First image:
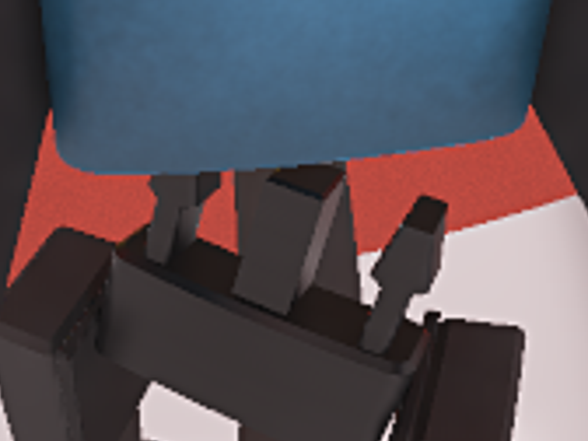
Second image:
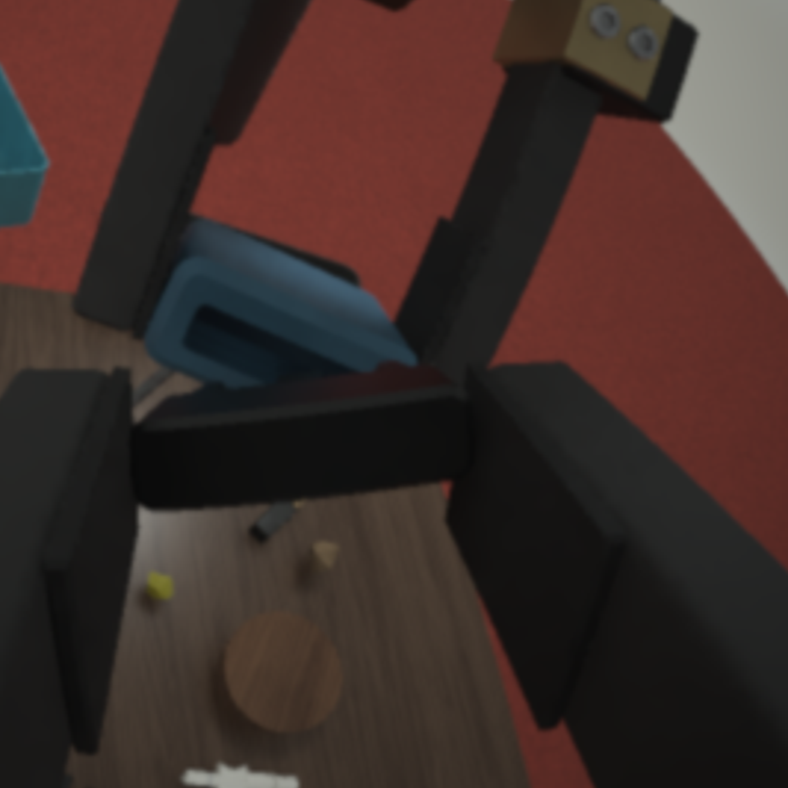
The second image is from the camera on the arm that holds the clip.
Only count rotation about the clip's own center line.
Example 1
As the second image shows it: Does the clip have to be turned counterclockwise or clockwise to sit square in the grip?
clockwise
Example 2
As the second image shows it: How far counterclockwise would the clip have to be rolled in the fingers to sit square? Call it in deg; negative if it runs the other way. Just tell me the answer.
-7.2
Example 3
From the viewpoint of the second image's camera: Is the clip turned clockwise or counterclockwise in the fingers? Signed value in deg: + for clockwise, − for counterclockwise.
-7.2
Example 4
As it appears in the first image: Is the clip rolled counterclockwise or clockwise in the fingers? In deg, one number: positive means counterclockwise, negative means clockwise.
-7.2
